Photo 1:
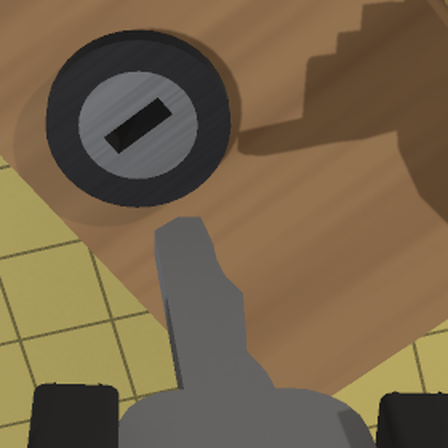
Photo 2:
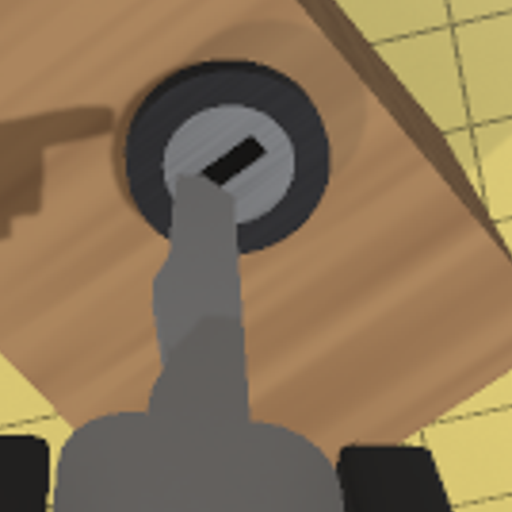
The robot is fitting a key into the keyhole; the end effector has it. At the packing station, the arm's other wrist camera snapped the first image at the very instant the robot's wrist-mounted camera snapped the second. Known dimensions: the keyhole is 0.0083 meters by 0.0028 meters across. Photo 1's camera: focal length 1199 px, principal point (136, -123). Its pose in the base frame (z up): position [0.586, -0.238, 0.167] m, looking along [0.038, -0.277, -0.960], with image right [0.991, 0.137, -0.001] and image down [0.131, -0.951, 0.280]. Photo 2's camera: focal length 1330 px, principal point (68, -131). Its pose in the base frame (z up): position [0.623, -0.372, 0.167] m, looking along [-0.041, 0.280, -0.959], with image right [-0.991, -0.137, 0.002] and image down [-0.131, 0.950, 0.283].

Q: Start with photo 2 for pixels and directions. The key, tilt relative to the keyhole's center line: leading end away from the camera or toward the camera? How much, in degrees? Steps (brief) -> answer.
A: Leading end at (189, 186)
30 mm back along its center line: (194, 421)
If it were straight, that would be at (225, 392)
The difference has a component of 24.5 px away from the camera
At about 11.34 px/mm, that's 24.5 / 11.34 = 2.2 mm
Its tail end leans asin(2.2 / 30) = 4° that way, so its leading end points toward the camera
So: toward, 4°
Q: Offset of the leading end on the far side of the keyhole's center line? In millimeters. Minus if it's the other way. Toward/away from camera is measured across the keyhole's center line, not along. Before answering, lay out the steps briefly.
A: Photo 2: leading end at (189, 186), keyhole at (228, 165)
Photo 1: leading end at (188, 227), keyhole at (138, 125)
Let g be the gap along the axis, d the offset away from photo 2's camera, and s the offset to the right in photo 2
s ≈ -4.3 mm
In photo 2 it looks 1.1 mm out along the axis: 0.49 g + 0.87 d + 0.03 s = 1.1
In photo 1 it looks 10.9 mm out along the axis: 0.47 g - 0.86 d + 0.19 s = 10.9
Solving: g = 13.6 mm, d = -6.2 mm
So: -6.2
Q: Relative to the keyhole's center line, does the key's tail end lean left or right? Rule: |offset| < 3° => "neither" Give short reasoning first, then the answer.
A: Leading end at (189, 186)
30 mm back along its center line: (194, 421)
If it were straight, that would be at (225, 392)
The difference has a component of 36.3 px left
At about 13.31 px/mm, that's 36.3 / 13.31 = 2.7 mm
Its tail end leans asin(2.7 / 30) = 5° that way, so its leading end points right
So: left
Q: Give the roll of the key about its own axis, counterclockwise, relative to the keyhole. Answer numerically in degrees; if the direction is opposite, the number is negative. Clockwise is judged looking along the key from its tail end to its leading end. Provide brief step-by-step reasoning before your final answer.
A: Across its leading end, its midline runs from (177, 185) to (202, 187)
Matched to the keyhole, that would run from (179, 192) to (199, 179)
So it's rolled about 41° clockwise
So: -41
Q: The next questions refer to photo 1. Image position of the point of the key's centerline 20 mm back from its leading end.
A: (213, 330)
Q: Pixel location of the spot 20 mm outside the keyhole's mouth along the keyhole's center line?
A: (138, 219)
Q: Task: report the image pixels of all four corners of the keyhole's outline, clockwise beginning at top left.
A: (103, 137), (157, 97), (173, 113), (118, 153)
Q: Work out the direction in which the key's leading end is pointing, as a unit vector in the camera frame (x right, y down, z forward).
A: [-0.07, -0.19, 0.98]
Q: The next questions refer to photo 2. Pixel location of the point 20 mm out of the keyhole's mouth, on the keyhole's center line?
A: (254, 273)
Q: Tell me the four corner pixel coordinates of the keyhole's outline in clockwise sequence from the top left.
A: (189, 178), (251, 133), (267, 152), (206, 196)
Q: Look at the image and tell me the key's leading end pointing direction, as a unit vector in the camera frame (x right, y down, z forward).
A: [0.07, -0.37, 0.93]
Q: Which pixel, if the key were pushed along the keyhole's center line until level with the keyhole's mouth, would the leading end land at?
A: (178, 121)
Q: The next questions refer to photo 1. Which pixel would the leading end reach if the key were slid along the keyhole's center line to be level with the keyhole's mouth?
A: (184, 164)
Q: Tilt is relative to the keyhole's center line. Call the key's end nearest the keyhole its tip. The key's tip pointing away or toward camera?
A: away
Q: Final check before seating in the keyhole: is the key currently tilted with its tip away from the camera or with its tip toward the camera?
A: It is tilted with its tip 5° away from the camera.
